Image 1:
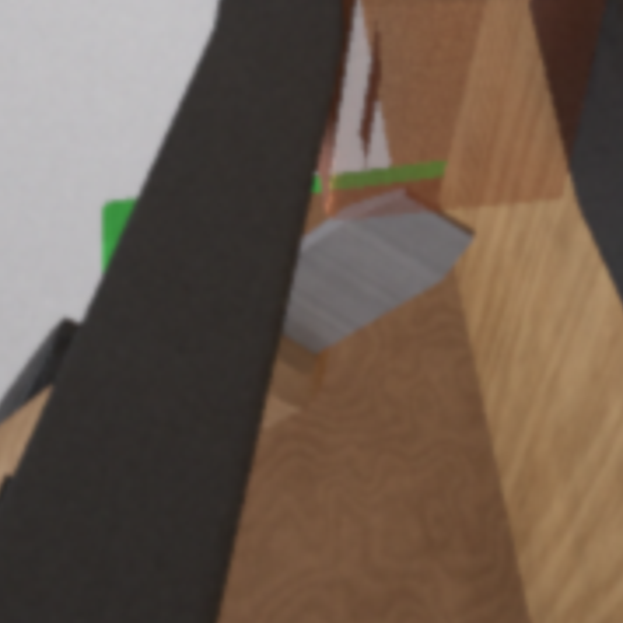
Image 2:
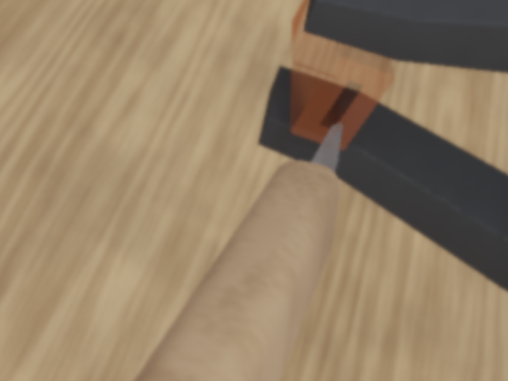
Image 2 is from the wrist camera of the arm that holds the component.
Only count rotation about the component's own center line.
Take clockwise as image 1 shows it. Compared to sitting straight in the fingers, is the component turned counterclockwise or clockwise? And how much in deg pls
Counterclockwise, 4°
